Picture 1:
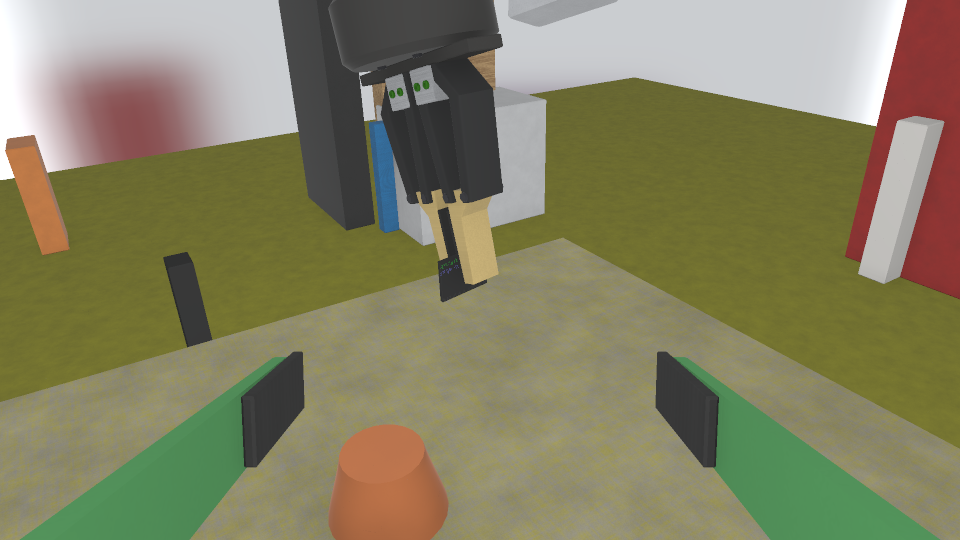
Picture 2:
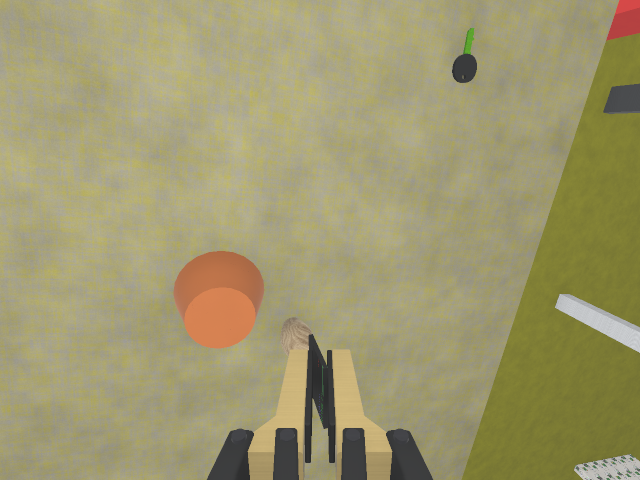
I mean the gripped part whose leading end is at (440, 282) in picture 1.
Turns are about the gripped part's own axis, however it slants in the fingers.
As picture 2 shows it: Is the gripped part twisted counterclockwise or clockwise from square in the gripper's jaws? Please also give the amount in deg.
16° counterclockwise
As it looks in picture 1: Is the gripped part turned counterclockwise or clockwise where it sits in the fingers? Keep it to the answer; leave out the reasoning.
Clockwise
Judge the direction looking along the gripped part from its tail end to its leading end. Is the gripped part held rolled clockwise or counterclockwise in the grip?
Counterclockwise
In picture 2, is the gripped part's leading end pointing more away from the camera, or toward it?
Away
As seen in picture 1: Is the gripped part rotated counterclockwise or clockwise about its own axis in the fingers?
Clockwise
